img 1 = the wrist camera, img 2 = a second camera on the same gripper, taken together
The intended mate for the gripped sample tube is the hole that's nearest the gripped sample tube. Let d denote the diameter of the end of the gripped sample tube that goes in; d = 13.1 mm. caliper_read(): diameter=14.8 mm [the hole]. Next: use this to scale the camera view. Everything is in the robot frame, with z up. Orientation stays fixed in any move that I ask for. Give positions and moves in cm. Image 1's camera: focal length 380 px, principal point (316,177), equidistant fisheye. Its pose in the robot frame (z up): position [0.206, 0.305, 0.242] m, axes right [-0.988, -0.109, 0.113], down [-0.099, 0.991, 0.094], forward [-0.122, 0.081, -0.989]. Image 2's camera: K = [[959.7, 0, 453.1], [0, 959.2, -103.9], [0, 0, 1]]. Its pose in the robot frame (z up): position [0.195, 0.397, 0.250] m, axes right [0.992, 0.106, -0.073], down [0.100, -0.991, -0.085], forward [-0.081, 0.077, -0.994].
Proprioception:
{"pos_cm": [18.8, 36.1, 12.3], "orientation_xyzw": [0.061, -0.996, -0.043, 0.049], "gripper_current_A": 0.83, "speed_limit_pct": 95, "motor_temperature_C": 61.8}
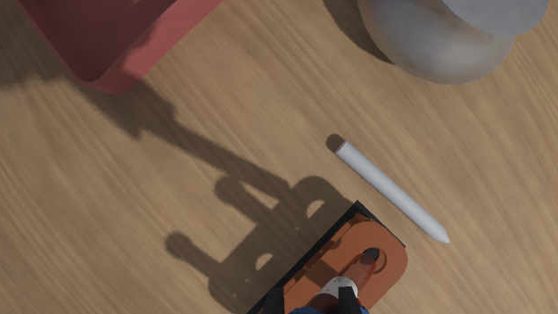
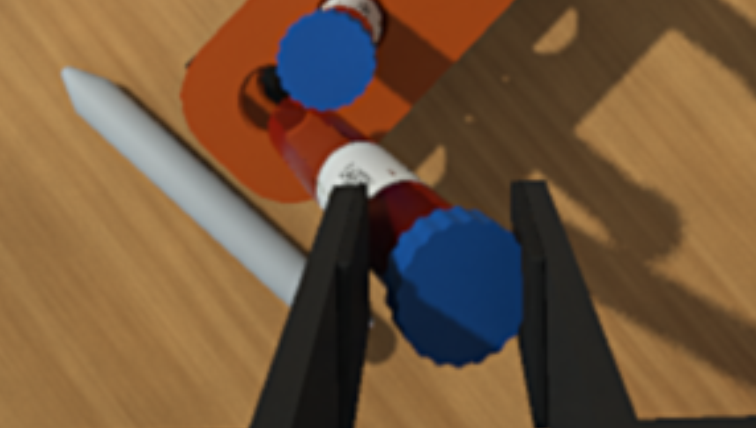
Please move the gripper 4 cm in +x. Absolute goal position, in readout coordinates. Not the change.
[22.8, 36.1, 12.3]
